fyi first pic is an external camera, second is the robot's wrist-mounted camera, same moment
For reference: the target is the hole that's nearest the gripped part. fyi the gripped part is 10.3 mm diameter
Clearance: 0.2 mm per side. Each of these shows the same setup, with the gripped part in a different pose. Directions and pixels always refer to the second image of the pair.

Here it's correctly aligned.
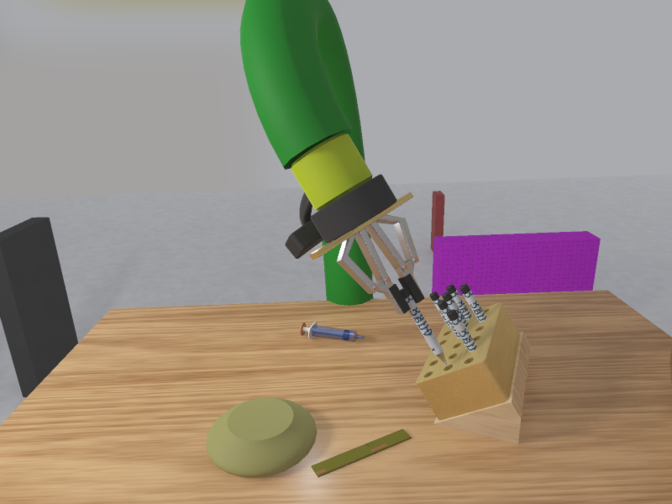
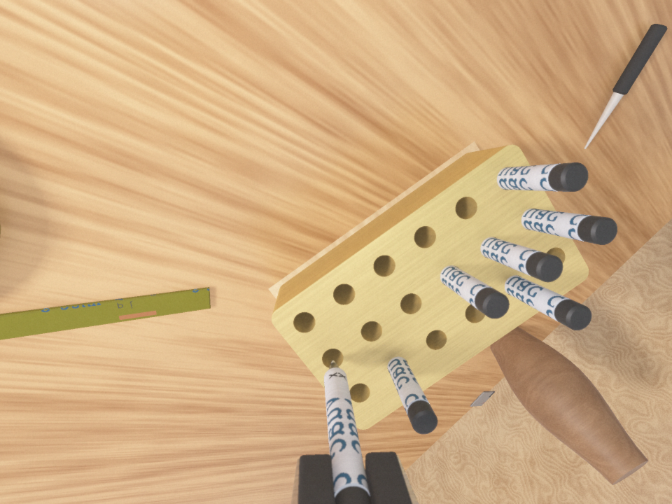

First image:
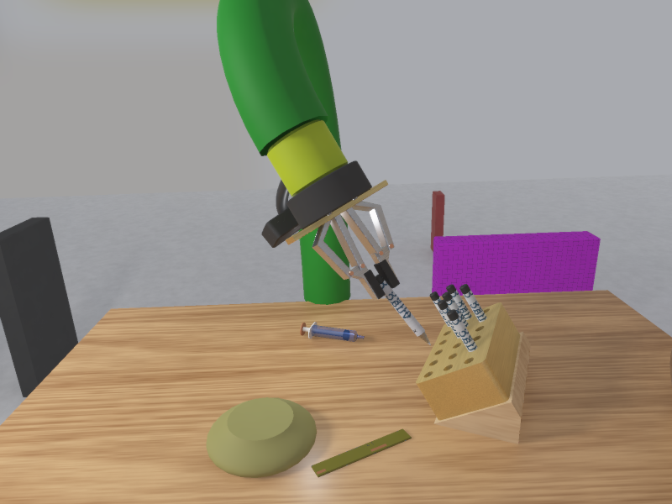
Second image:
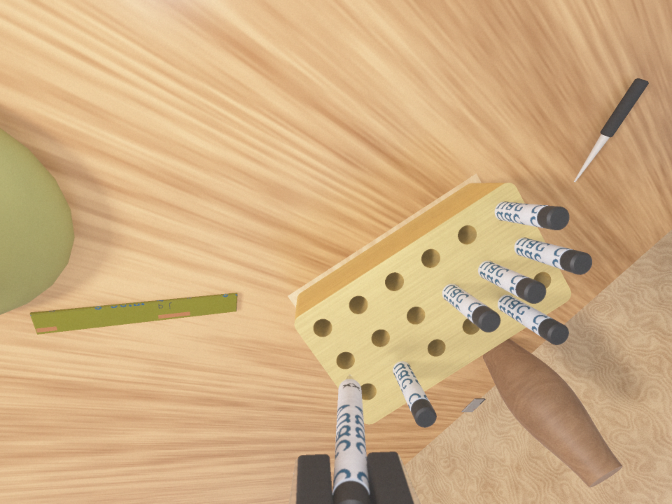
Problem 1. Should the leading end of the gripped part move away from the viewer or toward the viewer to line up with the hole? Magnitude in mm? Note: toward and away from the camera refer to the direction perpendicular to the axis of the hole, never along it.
5.9 mm away

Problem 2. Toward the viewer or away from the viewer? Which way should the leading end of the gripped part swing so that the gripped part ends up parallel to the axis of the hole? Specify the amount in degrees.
7° toward

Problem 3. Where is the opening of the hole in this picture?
(345, 360)

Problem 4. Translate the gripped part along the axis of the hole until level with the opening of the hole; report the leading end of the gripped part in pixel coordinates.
(344, 350)

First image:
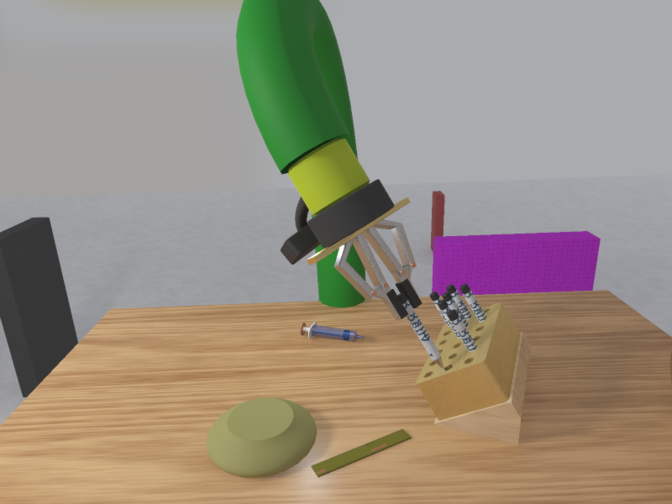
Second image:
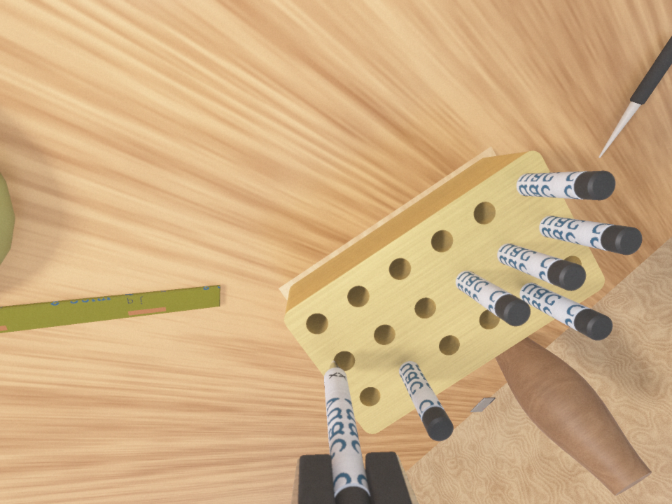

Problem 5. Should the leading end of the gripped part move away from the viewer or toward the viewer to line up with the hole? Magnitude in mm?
1.0 mm away

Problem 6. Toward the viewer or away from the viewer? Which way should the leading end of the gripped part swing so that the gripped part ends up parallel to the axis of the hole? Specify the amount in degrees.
0°

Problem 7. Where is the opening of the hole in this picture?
(344, 361)

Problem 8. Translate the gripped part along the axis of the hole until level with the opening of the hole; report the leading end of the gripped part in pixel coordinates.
(333, 361)

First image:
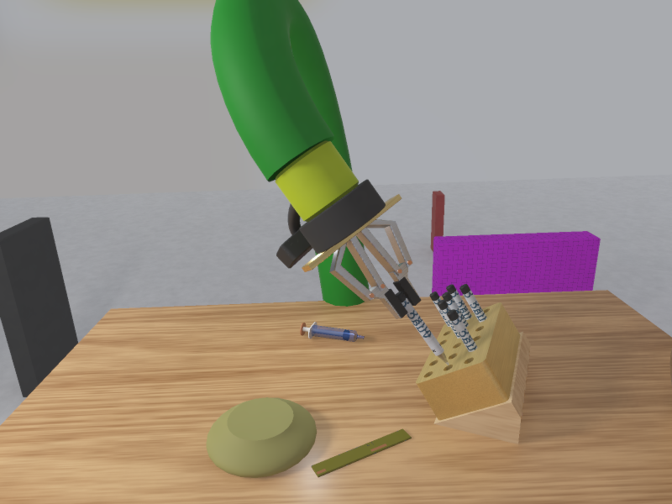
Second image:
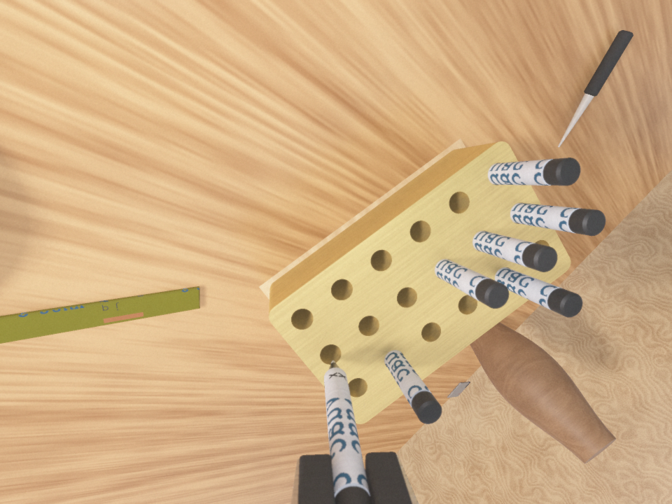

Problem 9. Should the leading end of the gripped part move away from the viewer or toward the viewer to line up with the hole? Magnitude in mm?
2.3 mm toward

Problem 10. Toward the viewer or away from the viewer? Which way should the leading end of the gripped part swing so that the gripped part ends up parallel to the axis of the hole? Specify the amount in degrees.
2° toward

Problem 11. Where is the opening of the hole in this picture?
(330, 354)

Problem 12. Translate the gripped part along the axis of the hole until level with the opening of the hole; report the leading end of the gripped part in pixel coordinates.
(332, 358)
